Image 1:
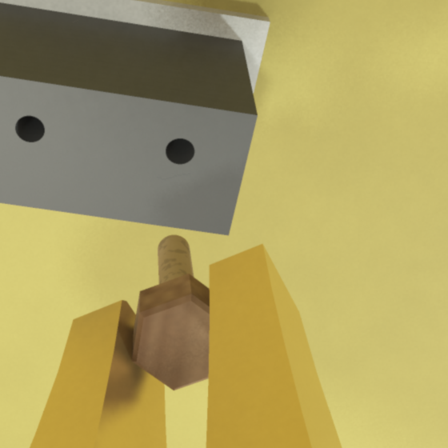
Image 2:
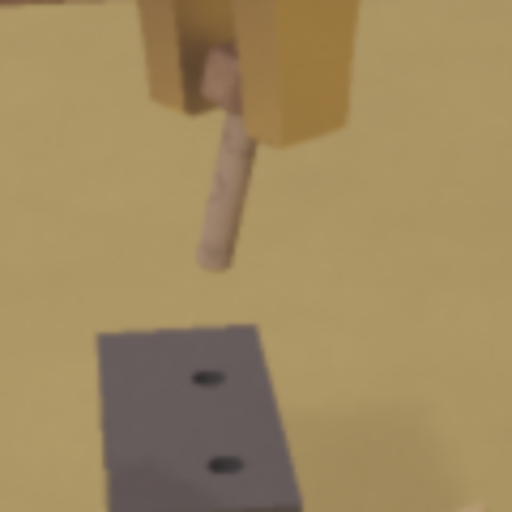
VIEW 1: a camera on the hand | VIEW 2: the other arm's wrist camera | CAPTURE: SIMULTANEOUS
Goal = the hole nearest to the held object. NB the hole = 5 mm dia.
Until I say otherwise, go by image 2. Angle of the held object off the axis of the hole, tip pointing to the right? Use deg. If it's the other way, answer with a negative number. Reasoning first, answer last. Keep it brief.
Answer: Tip at (212, 266)
10 mm back along its center line: (228, 192)
If it were straight, that would be at (210, 191)
The difference has a component of 17.7 px to the right
At about 8.14 px/mm, that's 17.7 / 8.14 = 2.2 mm
Its tail end leans asin(2.2 / 10) = 13° that way, so its tip points to the left
Answer: -13

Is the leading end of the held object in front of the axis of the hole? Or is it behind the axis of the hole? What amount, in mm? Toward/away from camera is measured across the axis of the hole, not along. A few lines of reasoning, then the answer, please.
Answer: Image 2: tip at (212, 266), hole at (226, 465)
Image 1: tip at (173, 248), hole at (180, 151)
Let g be the gap along the axis, d the offset away from image 2's camera, and s the offset to the right in image 2
s ≈ -1.0 mm
In image 2 it looks 24.8 mm out along the axis: 0.87 g + 0.49 d = 24.8
In image 1 it looks -1.0 mm across the axis (right is positive): -0.97 d + 0.25 s = -1.0
Solving: g = 28.1 mm, d = 0.8 mm
Answer: 0.8 mm behind

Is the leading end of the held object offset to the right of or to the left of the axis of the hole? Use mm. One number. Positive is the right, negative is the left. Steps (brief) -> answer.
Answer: Tip at (212, 266), hole at (226, 465)
Gap along the axis ≈ 28.0 mm
Pushed straight in, it lands at (218, 462)
Its miss has a component of 7.7 px to the left
Scale that way ≈ 7.65 px/mm
Offset = 7.7 / 7.65 = 1.0 mm
Answer: -1.0
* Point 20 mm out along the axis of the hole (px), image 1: (180, 213)
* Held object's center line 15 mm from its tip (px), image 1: (177, 293)
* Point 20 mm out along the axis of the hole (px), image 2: (222, 326)
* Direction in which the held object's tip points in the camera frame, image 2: [-0.21, 0.89, 0.40]
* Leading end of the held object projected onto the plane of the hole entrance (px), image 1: (174, 155)

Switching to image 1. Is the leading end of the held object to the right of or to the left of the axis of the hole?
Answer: Left
